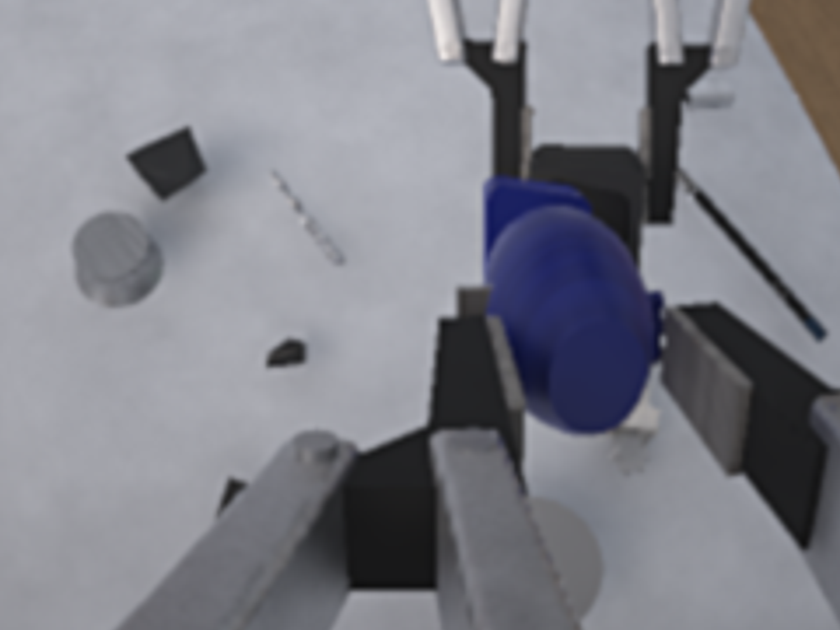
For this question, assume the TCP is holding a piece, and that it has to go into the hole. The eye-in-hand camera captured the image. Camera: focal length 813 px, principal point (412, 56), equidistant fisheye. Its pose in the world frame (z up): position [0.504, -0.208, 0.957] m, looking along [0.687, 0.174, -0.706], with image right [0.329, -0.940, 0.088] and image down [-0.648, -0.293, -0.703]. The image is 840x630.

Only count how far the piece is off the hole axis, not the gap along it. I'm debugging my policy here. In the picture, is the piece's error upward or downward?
Upward
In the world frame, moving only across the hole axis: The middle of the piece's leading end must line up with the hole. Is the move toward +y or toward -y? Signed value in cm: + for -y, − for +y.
1.3
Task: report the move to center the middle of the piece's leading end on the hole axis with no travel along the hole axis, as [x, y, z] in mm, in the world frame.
[-1.1, -13.5, -1.2]
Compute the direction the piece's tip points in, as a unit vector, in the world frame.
[0.70, 0.17, -0.69]
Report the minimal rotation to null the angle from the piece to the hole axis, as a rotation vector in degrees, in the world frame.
[-7, -3, -7]
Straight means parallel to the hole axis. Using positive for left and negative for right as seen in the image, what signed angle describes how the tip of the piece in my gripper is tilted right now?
10°
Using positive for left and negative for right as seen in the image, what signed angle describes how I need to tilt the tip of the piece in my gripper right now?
-10°
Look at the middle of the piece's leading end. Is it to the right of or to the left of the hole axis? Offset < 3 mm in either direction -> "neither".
left
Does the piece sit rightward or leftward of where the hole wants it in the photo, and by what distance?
Leftward, 12 mm
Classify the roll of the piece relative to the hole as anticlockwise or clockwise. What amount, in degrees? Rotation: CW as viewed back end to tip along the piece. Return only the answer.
anticlockwise, 2°
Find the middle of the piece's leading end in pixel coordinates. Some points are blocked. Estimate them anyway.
(530, 251)
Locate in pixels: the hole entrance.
(584, 251)
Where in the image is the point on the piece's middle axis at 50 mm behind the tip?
(572, 331)
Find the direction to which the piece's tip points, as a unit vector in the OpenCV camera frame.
[0.01, -0.02, 1.00]
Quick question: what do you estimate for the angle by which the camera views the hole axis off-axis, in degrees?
14°
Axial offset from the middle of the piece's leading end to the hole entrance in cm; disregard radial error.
Hard to tell from nearly end-on: probably 2 to 4.1 cm. A look from the side would help.
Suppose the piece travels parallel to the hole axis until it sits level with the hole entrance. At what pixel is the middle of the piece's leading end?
(534, 228)
